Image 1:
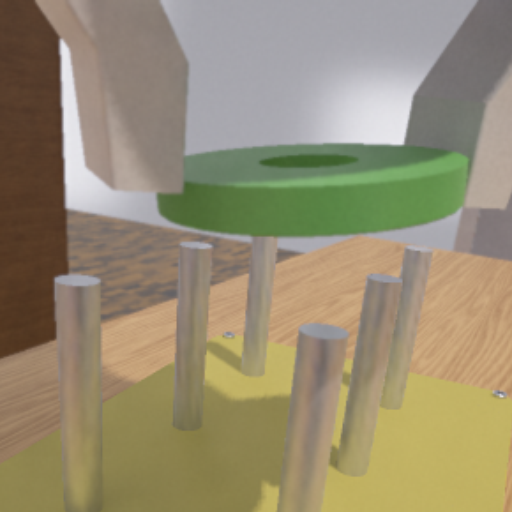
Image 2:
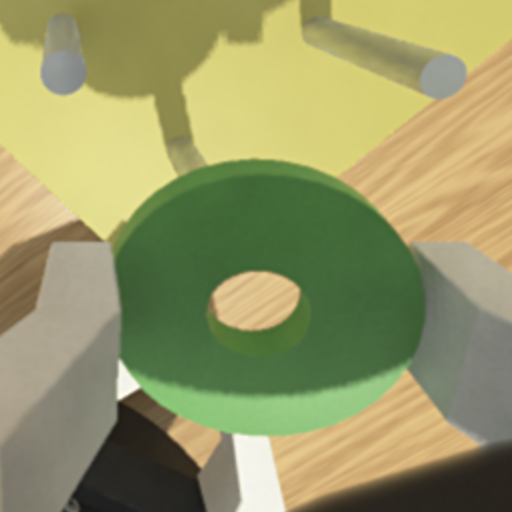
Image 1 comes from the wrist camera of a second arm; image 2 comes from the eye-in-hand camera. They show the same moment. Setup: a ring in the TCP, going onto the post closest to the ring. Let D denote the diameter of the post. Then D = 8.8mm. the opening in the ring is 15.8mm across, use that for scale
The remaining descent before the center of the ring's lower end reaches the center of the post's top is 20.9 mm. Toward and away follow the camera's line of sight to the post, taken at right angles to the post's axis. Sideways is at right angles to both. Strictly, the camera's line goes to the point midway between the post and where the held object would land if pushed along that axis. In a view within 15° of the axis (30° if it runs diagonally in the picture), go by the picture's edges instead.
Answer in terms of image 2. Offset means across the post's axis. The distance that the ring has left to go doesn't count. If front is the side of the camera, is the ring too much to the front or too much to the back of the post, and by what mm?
Too much to the front, 5 mm.

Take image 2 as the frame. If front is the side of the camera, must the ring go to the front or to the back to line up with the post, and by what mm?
To the back, 5 mm.

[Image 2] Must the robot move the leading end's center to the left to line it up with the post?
no

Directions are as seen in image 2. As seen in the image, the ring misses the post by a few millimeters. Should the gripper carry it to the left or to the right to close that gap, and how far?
To the right, 2 mm

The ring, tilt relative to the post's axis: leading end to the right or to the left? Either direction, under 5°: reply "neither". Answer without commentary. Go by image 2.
right

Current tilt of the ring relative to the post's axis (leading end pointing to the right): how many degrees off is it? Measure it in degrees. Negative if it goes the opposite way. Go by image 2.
7
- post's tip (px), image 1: (323, 331)
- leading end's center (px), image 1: (308, 202)
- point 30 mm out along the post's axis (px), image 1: (349, 145)
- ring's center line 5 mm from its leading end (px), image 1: (308, 169)
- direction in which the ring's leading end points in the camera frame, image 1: [0.03, 0.88, 0.48]
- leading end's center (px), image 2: (250, 290)
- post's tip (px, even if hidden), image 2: (234, 243)
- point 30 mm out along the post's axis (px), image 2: (293, 347)
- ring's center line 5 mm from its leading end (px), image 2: (256, 309)
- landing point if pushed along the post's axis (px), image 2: (216, 228)
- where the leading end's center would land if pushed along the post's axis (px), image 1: (294, 325)

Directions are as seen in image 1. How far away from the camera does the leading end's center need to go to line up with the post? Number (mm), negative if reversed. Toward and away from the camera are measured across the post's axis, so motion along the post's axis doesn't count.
-1

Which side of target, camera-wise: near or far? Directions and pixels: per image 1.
Far.

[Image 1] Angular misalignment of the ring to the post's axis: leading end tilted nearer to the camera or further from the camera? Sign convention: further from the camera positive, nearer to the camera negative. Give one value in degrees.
4

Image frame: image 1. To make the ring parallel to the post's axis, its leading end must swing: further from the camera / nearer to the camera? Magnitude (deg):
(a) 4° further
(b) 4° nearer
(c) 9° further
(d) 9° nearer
b
